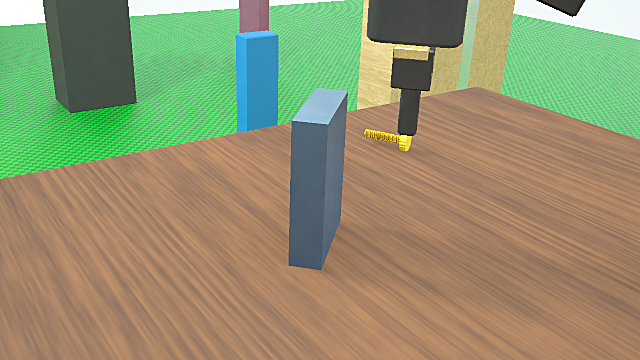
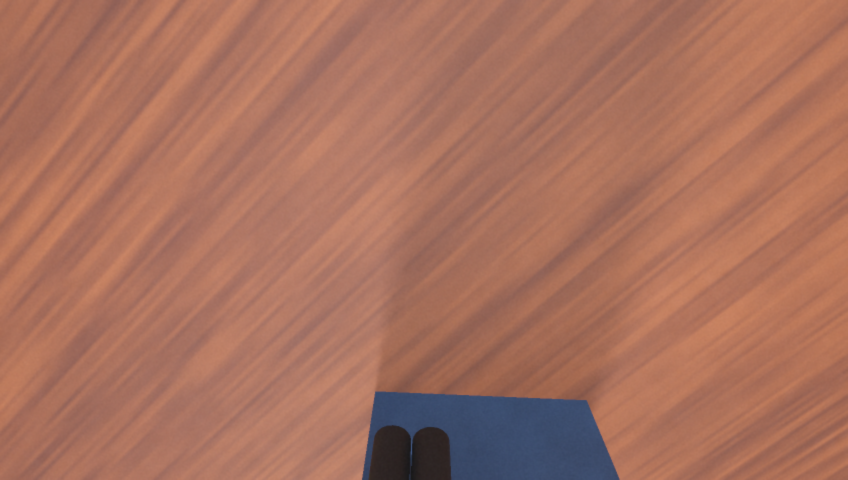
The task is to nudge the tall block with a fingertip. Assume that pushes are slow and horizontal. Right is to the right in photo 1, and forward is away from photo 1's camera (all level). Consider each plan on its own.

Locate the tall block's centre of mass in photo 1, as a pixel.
(318, 176)

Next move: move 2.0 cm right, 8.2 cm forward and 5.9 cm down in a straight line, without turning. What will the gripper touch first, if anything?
Nothing

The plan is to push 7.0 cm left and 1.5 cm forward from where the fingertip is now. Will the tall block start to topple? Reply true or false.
true

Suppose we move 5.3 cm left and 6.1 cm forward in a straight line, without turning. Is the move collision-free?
Yes
